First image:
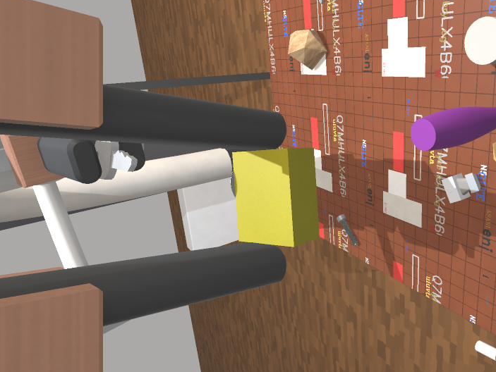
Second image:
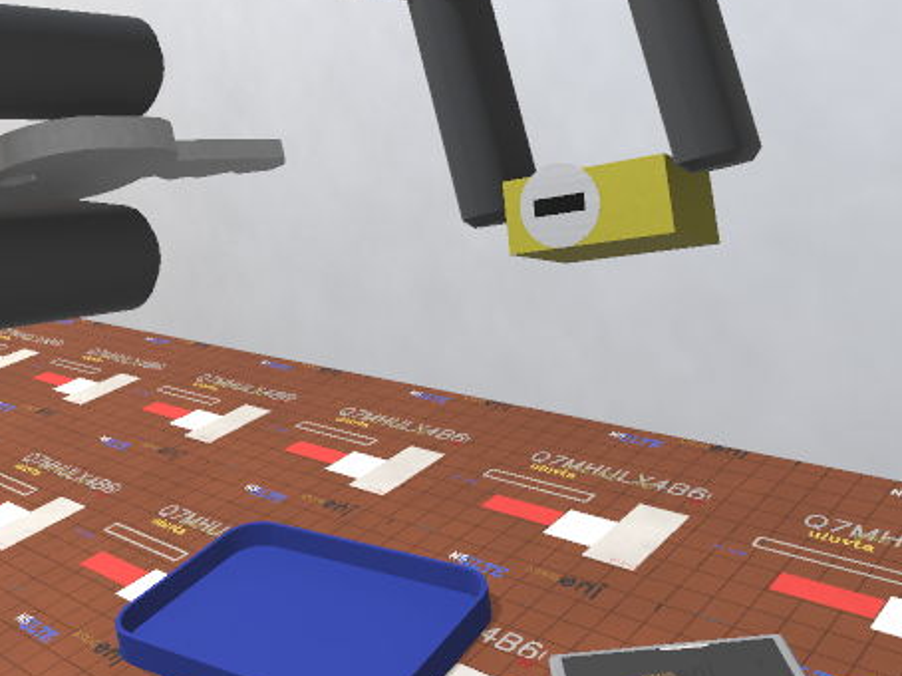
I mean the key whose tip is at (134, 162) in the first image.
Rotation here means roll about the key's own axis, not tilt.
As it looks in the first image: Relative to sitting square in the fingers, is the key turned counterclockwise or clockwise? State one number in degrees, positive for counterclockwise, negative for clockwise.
-20
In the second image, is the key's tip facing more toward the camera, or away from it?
Away
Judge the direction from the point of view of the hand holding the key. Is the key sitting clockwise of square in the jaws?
No
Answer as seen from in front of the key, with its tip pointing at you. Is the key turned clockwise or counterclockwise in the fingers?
Clockwise
